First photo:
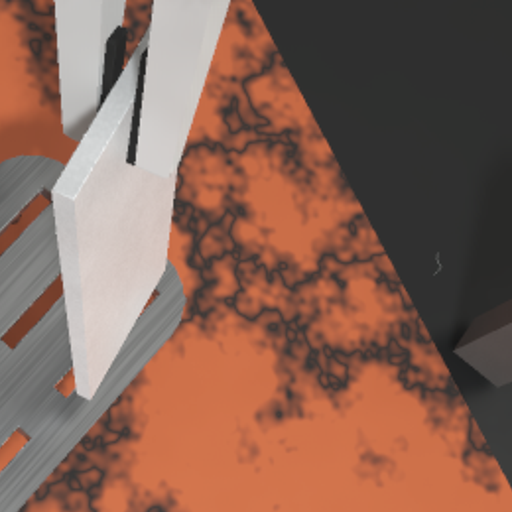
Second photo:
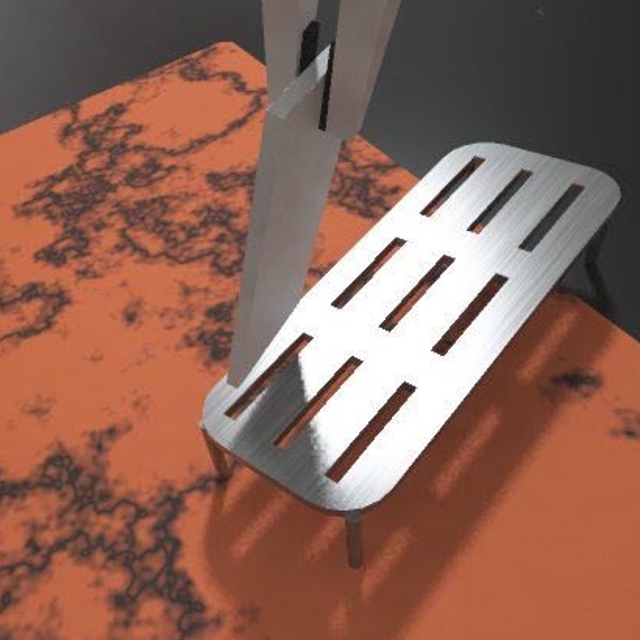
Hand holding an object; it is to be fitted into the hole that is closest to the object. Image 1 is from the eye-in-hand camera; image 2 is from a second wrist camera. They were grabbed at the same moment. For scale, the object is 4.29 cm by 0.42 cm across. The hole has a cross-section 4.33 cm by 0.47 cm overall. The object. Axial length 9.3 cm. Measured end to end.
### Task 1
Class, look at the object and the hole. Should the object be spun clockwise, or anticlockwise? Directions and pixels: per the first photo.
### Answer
clockwise
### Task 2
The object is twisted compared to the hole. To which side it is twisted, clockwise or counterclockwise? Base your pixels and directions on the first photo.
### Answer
Counterclockwise
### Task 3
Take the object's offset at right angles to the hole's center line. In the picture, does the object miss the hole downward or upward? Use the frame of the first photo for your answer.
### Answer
It misses downward in the picture.
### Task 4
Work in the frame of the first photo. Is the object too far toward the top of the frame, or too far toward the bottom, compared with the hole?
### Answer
Too far toward the bottom
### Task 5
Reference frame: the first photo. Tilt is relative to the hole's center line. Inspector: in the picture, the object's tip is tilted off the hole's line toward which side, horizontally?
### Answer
Right
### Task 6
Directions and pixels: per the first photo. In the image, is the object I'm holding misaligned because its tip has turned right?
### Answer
Yes
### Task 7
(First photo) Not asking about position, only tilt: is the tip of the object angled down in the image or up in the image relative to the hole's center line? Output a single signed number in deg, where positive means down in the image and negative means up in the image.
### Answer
5
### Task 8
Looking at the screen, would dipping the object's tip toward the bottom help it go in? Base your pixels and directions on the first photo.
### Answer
No
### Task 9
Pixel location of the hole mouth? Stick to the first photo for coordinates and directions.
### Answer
(108, 338)
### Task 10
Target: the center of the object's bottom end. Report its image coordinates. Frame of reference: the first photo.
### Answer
(121, 331)
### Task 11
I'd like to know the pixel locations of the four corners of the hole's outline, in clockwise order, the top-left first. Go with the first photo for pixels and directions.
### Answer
(148, 282), (160, 292), (66, 397), (54, 386)
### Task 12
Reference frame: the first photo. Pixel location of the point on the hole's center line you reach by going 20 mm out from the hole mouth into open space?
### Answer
(127, 313)
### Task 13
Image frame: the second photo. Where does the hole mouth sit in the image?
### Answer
(270, 374)
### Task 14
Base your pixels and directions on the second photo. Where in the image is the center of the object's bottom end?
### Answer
(264, 341)
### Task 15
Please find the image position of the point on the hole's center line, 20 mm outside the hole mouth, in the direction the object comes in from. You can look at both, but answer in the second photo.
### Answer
(262, 334)
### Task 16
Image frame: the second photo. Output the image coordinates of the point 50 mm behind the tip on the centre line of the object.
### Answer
(289, 224)
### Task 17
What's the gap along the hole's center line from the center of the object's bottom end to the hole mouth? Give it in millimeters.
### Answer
13.7 mm
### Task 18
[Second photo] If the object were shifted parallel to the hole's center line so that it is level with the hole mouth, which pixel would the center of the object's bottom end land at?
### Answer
(269, 368)
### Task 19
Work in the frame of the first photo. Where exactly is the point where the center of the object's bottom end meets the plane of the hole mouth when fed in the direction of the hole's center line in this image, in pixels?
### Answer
(108, 347)
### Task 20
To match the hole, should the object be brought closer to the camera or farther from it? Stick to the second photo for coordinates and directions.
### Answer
Closer
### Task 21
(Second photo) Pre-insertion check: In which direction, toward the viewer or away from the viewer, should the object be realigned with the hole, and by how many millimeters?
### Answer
Toward the viewer, 2.7 mm
